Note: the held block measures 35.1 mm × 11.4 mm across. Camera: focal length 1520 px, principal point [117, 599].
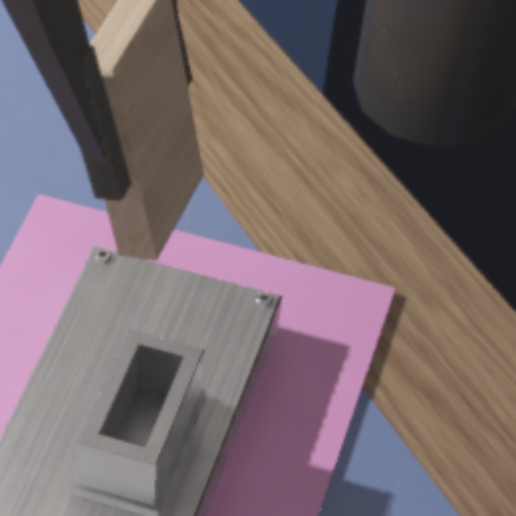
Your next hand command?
Swing the held block's tail end 12 deg to the right and 4 deg nearer to the camera, pivoting on its tip. Turn it 4 deg anticlockwise, as seen from its tail end. Move the held block 3.7 mm to the left and 3.0 mm further from the camera. Then push it straight in.
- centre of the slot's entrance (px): [141, 394]
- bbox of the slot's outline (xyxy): [98, 343, 184, 447]
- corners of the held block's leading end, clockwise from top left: [169, 176], [200, 179], [155, 260], [123, 256]
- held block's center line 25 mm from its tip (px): [146, 143]
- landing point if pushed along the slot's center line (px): [153, 402]
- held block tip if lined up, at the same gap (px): [149, 208]
